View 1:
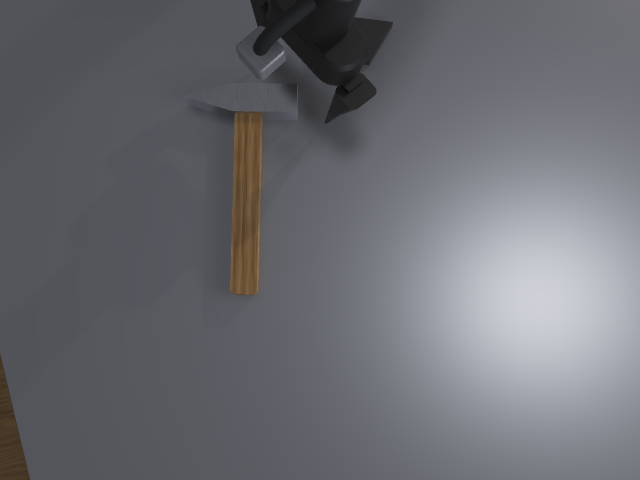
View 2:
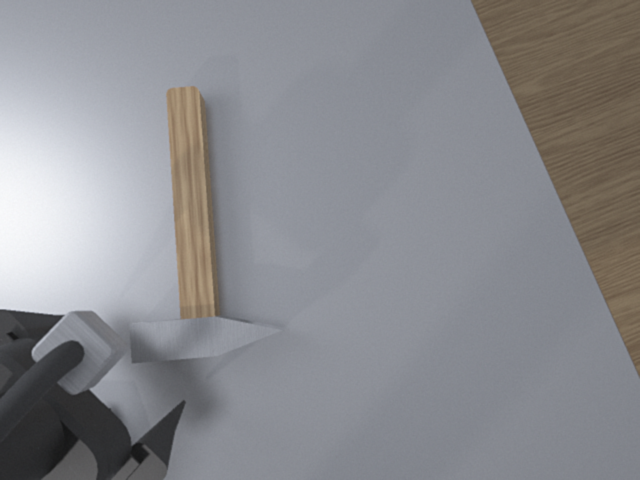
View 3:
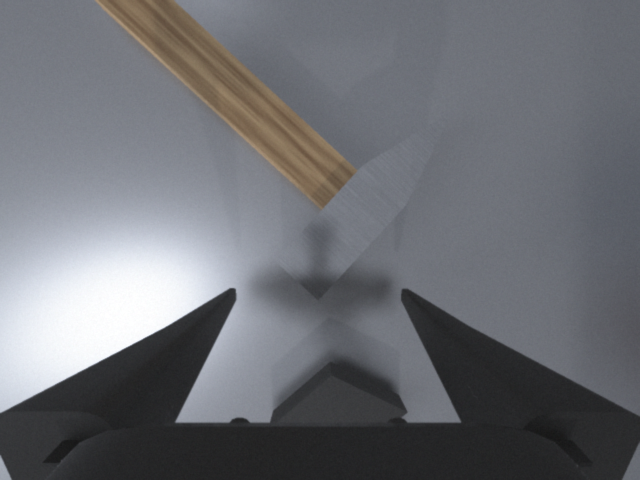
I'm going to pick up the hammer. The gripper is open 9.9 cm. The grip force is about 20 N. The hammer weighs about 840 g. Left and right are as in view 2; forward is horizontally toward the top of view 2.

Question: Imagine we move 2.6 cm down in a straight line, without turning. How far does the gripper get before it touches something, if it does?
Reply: About 1.6 cm
